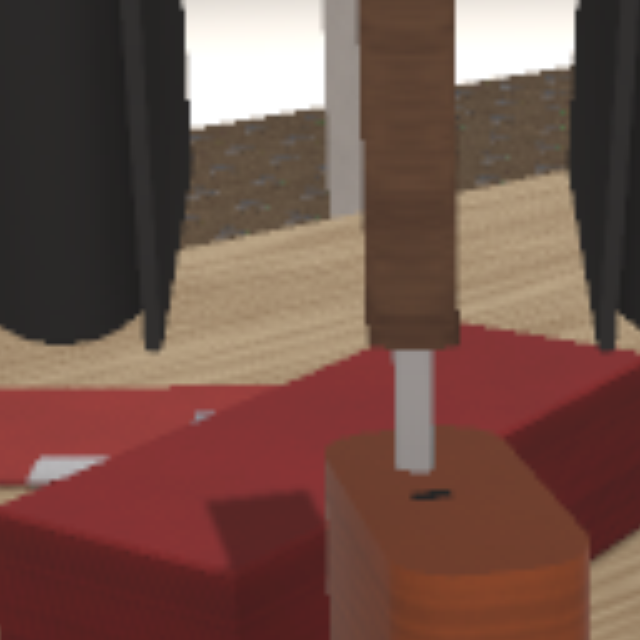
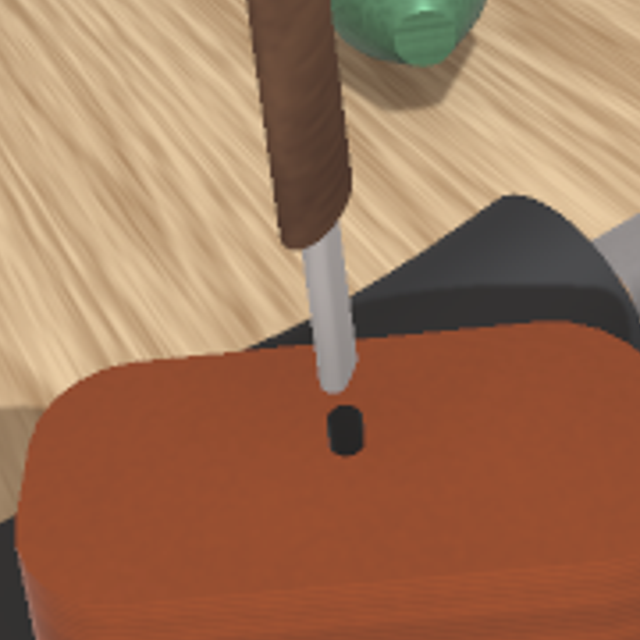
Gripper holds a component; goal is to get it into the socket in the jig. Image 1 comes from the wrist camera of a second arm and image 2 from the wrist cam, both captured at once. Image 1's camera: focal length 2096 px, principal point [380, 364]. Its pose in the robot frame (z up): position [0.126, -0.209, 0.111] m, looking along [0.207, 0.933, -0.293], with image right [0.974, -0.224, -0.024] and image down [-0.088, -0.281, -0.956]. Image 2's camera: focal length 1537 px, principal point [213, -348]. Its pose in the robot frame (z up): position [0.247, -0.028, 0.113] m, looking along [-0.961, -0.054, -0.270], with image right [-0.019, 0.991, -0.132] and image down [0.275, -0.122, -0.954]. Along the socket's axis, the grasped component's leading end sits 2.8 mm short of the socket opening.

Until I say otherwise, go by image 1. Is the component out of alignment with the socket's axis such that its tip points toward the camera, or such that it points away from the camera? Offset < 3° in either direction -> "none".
none

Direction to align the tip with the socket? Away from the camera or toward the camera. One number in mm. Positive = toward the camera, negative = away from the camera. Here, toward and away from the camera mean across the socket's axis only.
-0.4

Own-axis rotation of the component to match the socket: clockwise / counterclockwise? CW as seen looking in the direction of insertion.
Counterclockwise

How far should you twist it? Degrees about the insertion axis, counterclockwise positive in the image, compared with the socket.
+21

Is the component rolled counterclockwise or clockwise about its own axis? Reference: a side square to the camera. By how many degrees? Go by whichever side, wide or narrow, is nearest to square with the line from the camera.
Hard to tell from this view: probably between 43° clockwise and 17° counterclockwise. I'd look again from closer, or from another side.
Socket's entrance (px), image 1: [432, 495]
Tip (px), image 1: [415, 468]
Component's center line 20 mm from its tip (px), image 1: [411, 259]
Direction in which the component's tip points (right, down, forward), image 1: [0.02, 0.96, 0.29]
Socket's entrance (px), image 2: [345, 430]
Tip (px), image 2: [338, 372]
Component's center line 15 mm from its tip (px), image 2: [310, 160]
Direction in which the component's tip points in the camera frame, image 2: [0.13, 0.95, 0.27]
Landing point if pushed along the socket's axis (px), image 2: [343, 410]
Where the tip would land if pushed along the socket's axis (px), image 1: [415, 496]
